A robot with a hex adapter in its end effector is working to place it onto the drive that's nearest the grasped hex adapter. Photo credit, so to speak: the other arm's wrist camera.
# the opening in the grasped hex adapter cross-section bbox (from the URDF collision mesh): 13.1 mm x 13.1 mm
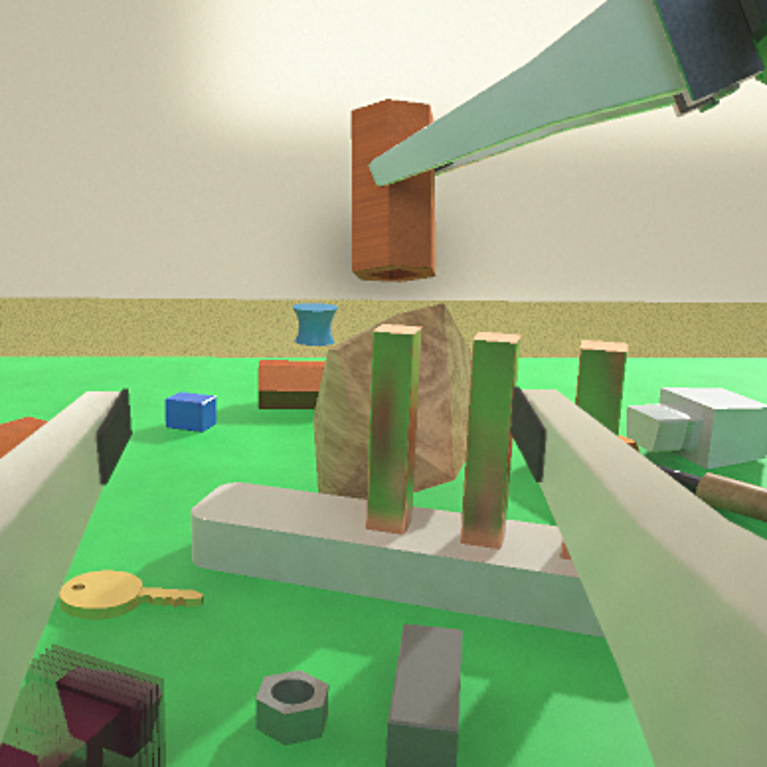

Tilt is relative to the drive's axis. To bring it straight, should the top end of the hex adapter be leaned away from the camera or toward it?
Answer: Lean it 18 degrees toward the camera.

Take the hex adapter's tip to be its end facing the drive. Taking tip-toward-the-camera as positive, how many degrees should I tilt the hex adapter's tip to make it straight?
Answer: -18 degrees

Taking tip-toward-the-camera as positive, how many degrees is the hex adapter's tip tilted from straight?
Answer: 18 degrees

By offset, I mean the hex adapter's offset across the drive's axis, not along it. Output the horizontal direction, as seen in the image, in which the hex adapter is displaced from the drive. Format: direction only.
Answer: left

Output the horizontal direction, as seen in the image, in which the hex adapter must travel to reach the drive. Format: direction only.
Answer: right

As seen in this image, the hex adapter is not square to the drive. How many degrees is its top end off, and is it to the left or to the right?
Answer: 3 degrees, to the left

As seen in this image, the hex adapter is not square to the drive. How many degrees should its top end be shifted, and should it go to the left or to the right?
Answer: 3 degrees, to the right

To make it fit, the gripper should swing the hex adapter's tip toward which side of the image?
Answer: Left
